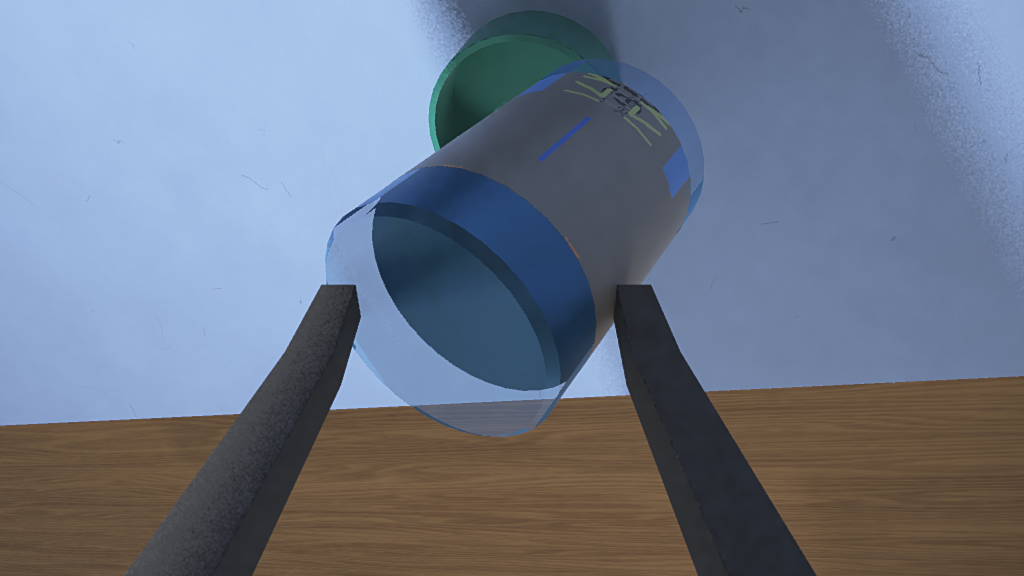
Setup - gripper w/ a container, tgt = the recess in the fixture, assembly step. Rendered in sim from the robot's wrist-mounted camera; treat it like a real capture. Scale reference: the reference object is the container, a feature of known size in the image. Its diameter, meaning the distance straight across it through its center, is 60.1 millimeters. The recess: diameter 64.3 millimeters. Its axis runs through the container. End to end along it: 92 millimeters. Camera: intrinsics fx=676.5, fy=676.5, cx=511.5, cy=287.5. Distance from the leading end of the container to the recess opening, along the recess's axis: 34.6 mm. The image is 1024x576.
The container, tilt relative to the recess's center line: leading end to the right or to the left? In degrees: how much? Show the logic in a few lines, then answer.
Leading end at (607, 157)
50 mm back along its center line: (526, 238)
If it were straight, that would be at (590, 245)
The difference has a component of 62.6 px to the left
At about 4.04 px/mm, that's 62.6 / 4.04 = 15.5 mm
Its tail end leans asin(15.5 / 50) = 18° that way, so its leading end points to the right
Answer: 18 degrees right

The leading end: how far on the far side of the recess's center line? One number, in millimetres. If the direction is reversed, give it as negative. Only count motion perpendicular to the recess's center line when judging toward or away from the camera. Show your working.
Leading end at (607, 157), recess at (521, 132)
Gap along the axis ≈ 34.6 mm
Pushed straight in, it lands at (616, 113)
Its miss has a component of 48.1 px nearer to the camera
Scale that way ≈ 2.7 px/mm
Offset = 48.1 / 2.7 = 17.8 mm
Answer: -17.8

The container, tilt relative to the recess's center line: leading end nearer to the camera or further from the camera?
Nearer

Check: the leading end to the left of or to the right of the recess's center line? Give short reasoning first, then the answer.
Leading end at (607, 157), recess at (521, 132)
Gap along the axis ≈ 34.6 mm
Pushed straight in, it lands at (616, 113)
Its miss has a component of 83.9 px to the right
Scale that way ≈ 2.86 px/mm
Offset = 83.9 / 2.86 = 29.3 mm
Answer: Right

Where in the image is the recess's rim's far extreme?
(500, 206)

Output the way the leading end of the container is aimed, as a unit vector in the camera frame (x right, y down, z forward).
[0.51, -0.54, 0.67]

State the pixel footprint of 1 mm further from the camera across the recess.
2.6

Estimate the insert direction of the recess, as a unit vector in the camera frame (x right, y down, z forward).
[0.20, -0.58, 0.79]
